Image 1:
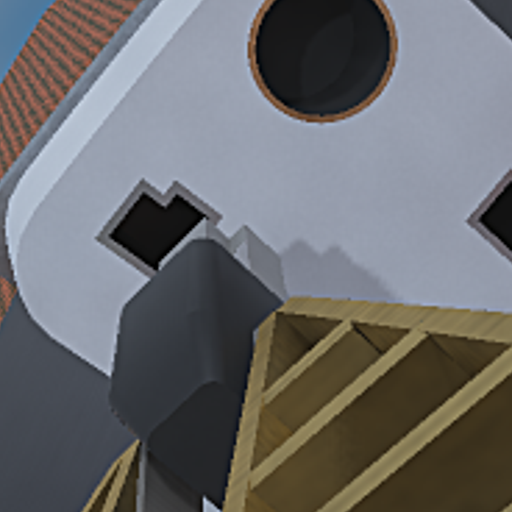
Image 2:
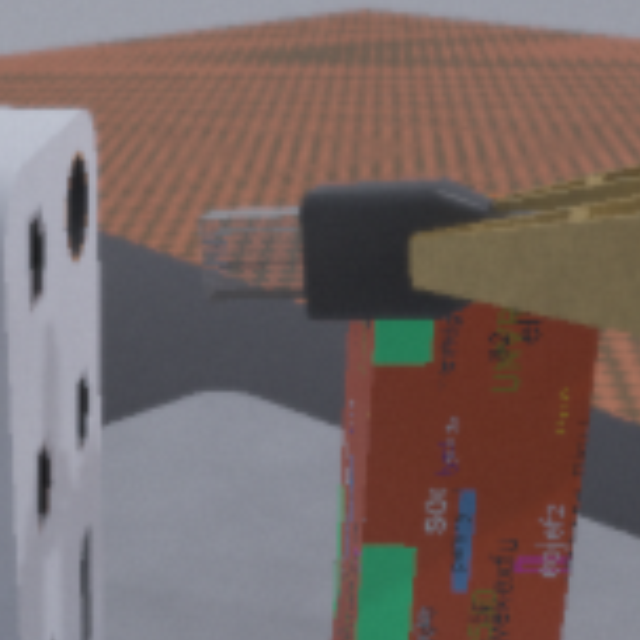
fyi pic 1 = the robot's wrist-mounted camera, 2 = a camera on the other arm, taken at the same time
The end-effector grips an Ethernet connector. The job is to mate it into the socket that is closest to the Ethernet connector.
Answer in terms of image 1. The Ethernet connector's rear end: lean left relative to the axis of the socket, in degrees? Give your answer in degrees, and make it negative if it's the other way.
12
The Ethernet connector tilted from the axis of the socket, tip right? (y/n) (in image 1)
Yes
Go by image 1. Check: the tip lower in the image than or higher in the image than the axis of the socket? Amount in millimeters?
Higher, 2.7 mm
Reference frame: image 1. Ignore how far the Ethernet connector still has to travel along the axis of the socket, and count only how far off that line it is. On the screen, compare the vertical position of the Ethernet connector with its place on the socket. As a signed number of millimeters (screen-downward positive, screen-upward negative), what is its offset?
-2.7 mm
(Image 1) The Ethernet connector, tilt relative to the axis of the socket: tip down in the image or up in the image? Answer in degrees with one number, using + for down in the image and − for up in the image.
-4
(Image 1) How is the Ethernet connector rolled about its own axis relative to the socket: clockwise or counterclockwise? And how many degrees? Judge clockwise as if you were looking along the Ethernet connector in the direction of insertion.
Clockwise, 4°
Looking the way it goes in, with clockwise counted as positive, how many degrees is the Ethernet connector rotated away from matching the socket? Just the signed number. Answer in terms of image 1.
+4
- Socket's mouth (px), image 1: (164, 242)
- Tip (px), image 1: (223, 276)
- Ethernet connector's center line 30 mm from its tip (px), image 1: (229, 406)
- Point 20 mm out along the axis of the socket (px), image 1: (198, 289)
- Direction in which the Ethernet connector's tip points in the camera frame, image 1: [-0.04, -0.55, 0.84]
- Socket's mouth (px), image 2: (35, 258)
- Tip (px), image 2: (207, 255)
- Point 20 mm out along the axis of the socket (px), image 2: (173, 262)
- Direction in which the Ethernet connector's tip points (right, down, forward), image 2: [-0.90, -0.02, 0.44]
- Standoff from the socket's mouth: 24.4 mm
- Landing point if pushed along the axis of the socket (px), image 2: (40, 249)
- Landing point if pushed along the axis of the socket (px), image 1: (178, 219)
